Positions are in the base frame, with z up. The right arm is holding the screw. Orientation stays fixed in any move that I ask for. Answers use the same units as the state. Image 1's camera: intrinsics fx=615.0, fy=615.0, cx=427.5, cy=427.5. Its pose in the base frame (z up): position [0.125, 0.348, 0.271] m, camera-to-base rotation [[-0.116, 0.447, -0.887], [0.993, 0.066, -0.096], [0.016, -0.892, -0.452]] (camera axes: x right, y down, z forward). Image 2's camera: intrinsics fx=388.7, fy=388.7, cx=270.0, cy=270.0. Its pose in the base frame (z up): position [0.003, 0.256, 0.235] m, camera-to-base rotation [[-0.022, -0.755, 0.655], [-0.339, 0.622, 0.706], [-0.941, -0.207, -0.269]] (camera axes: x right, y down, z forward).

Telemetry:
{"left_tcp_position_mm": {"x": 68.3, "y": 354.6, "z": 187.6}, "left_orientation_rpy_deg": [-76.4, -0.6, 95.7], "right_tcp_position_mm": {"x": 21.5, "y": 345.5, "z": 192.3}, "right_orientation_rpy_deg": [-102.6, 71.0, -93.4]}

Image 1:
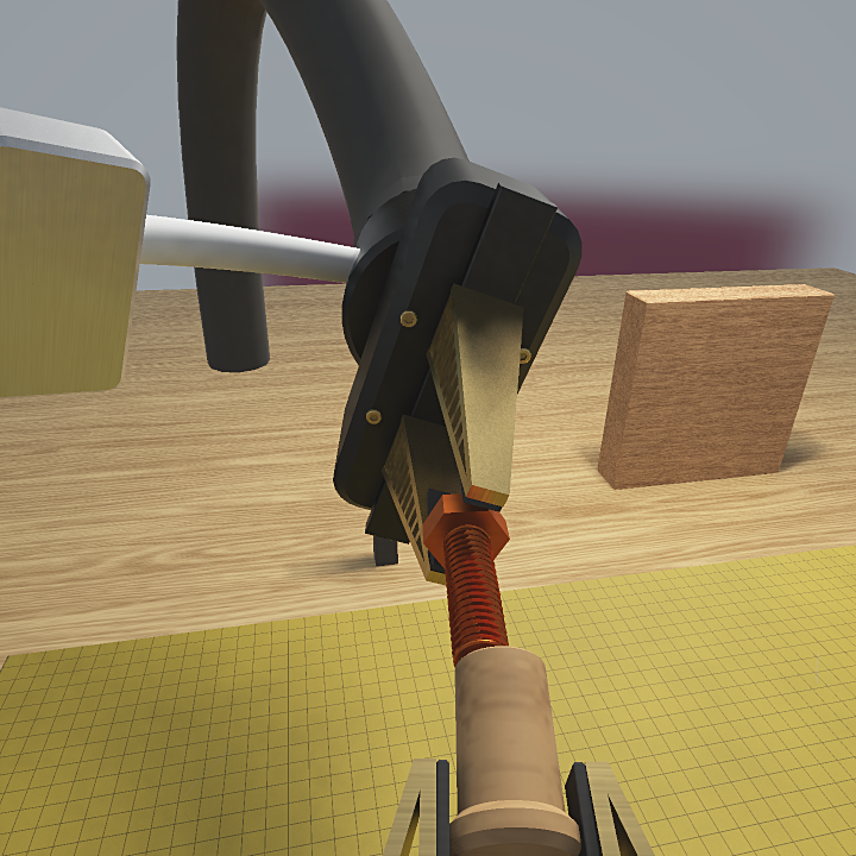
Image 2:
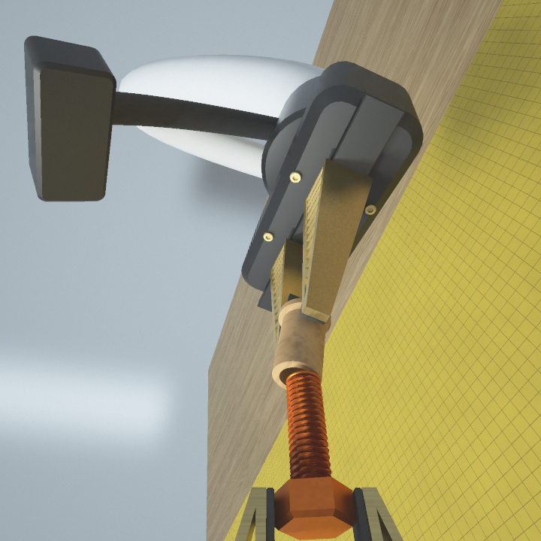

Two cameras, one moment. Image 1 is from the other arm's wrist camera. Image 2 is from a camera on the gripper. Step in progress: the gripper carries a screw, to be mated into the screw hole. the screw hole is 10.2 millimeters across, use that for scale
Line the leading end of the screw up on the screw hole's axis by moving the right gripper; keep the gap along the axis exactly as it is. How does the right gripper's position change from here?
{"x": 0.0, "y": 2.7, "z": 1.1}
